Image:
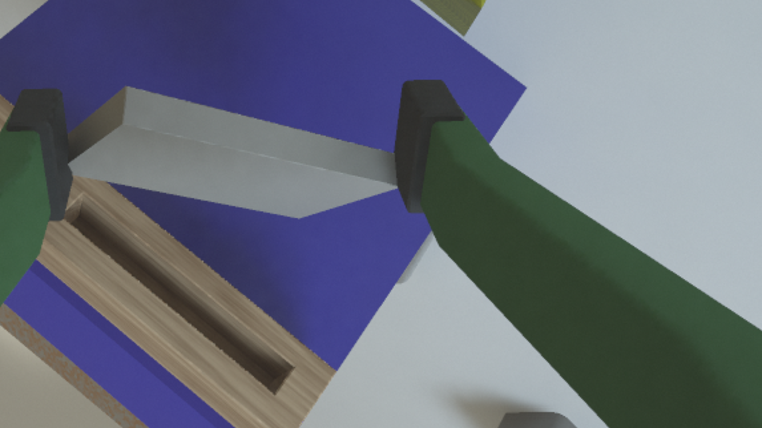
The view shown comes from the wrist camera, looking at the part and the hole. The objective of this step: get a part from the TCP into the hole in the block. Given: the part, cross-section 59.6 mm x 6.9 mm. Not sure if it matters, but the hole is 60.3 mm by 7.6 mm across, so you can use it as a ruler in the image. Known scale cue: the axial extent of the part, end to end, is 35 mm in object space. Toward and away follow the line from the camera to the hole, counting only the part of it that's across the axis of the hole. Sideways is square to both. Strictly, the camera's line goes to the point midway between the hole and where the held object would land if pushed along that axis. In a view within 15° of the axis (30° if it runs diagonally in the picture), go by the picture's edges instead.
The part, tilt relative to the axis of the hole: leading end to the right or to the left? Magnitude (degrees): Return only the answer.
18° left
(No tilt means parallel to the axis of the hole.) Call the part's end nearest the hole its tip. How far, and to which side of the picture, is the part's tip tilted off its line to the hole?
18° to the left
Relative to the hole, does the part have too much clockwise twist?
No.
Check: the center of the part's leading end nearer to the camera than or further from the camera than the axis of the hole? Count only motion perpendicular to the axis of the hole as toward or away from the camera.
Further
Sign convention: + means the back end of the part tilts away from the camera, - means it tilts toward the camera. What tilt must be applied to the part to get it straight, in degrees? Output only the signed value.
+2
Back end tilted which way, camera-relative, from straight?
Toward the camera.
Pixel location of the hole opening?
[176, 290]
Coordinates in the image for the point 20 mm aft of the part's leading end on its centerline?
[232, 160]
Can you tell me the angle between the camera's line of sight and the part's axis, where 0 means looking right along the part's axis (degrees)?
30
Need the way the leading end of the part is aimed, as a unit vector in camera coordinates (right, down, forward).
[-0.47, 0.22, 0.86]
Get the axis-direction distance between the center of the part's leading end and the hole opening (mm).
8.5
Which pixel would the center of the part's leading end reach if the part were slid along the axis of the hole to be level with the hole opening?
[179, 197]
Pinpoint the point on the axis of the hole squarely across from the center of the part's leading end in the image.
[184, 278]
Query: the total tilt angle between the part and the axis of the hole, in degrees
18
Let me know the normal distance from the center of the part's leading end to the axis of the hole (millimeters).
22.3
